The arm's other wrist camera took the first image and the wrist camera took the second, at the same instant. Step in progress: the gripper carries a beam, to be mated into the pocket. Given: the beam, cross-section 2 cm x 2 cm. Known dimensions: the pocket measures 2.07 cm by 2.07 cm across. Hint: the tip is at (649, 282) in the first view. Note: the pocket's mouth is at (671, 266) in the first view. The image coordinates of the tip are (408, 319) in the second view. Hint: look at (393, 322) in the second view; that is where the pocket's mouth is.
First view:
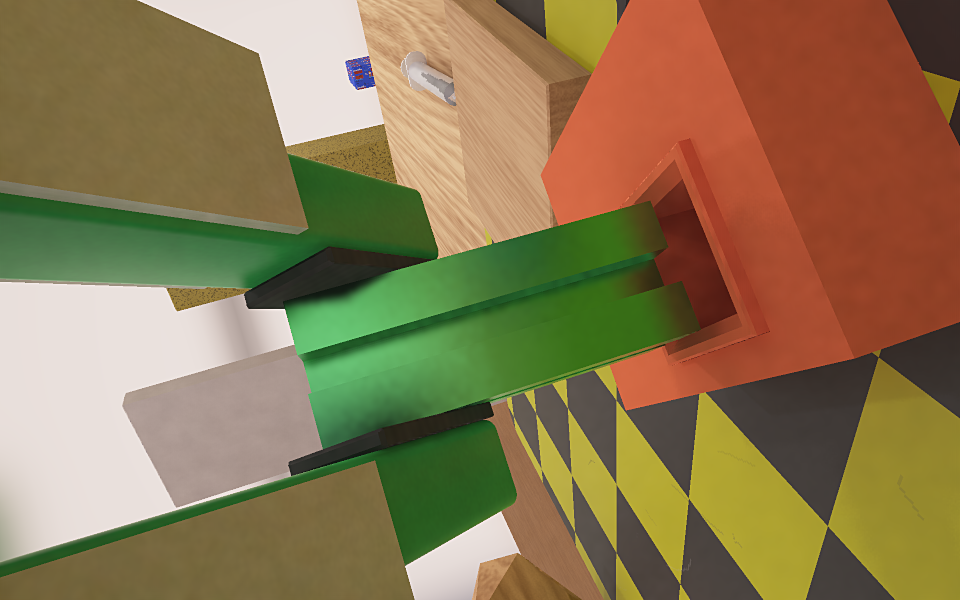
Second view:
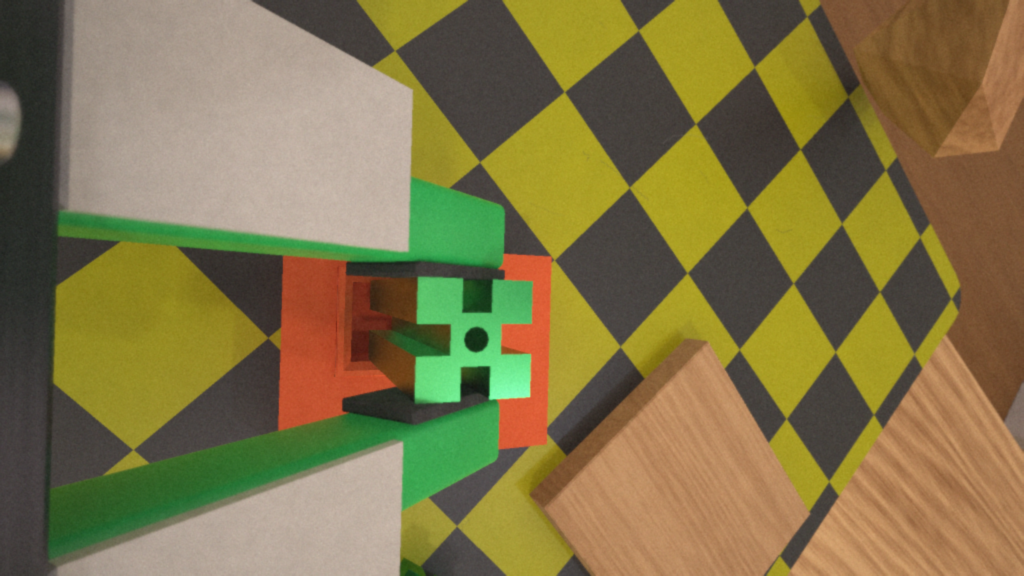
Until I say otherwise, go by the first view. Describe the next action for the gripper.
Shift the beam 1.4 mm up in the image and 3.3 mm toward the camera. Then push it straight in.
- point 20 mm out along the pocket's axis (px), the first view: (550, 302)
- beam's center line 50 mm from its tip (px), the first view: (336, 376)
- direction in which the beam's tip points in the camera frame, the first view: [0.94, -0.27, 0.19]
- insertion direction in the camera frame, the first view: [0.94, -0.27, 0.19]
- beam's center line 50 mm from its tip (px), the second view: (469, 337)
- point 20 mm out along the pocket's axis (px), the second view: (409, 328)
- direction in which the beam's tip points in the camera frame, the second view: [-0.39, -0.01, 0.92]
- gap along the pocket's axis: 2.6 mm
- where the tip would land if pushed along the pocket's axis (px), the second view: (406, 319)
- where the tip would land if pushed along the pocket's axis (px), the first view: (664, 277)
